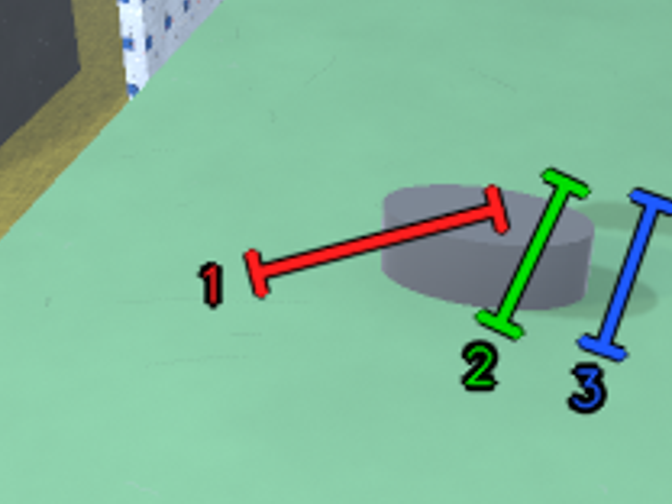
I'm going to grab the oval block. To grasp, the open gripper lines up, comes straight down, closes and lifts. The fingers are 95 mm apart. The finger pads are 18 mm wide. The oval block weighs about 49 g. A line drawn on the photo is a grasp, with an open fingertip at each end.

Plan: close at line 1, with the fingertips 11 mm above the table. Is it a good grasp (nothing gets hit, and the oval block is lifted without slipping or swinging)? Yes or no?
No
